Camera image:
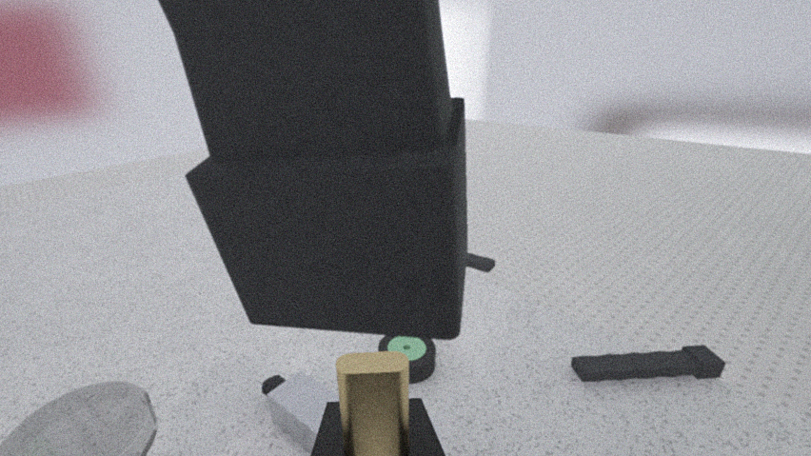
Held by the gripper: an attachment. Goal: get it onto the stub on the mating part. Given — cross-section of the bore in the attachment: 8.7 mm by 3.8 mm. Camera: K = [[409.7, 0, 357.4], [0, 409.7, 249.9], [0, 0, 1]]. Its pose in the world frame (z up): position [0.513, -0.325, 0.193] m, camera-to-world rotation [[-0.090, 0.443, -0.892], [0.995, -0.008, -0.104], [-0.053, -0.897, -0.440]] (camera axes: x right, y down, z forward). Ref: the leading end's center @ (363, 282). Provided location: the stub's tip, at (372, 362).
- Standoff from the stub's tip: 13.2 mm

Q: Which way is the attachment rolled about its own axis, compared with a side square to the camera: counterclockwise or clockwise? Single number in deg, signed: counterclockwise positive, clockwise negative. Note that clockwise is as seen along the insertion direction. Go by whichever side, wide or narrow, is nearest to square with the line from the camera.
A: -22

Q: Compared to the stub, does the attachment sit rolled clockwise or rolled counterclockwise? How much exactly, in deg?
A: Clockwise, 16°
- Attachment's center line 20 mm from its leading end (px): (312, 33)
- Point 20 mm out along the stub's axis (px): (363, 193)

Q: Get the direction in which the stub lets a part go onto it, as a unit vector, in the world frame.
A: [-0.02, 0.00, -1.00]

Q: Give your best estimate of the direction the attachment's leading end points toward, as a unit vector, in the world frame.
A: [-0.16, 0.10, -0.98]

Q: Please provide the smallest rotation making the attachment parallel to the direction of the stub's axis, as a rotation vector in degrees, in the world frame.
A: [-6, -8, 0]

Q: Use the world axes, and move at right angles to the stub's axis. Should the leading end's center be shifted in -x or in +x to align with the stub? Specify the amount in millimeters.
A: -x, 4.2 mm

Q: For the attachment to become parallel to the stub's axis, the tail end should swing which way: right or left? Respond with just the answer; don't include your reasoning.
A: Right

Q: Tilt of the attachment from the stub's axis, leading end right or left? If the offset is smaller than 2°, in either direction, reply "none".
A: Right
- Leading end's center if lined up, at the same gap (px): (366, 259)

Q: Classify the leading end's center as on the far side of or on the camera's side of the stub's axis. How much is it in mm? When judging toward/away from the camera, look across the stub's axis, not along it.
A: Camera's side, 4.2 mm
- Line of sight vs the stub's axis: 47°
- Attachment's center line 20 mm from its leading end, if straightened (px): (349, 27)

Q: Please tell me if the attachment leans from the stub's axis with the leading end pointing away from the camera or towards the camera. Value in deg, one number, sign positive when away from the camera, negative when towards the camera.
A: 7

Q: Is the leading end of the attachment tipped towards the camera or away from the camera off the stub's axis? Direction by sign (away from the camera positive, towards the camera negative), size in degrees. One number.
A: 7
